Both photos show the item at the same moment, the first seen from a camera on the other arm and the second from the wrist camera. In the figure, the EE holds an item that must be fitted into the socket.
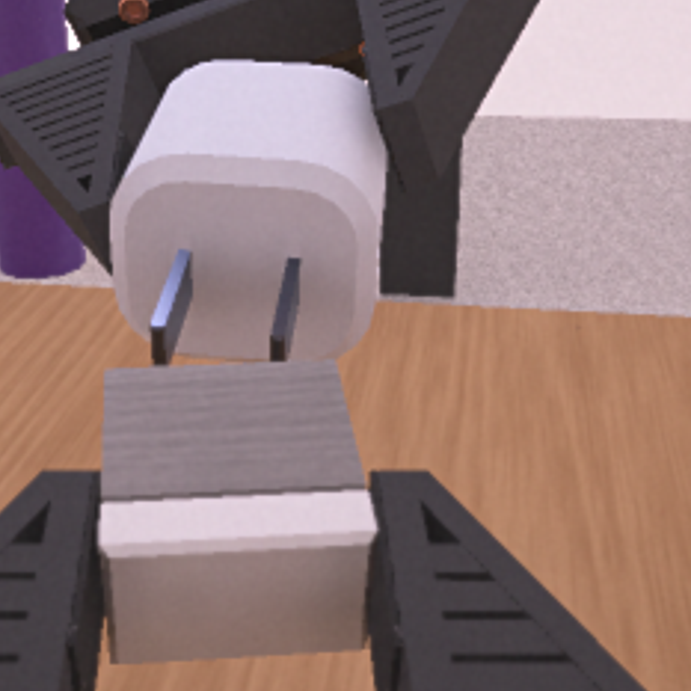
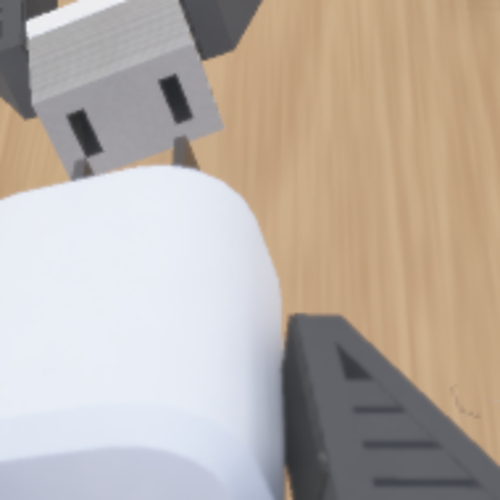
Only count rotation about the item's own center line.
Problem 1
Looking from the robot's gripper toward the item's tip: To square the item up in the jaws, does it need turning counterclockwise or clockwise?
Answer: clockwise

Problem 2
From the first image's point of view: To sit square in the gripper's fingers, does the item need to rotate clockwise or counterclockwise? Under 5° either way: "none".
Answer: counterclockwise
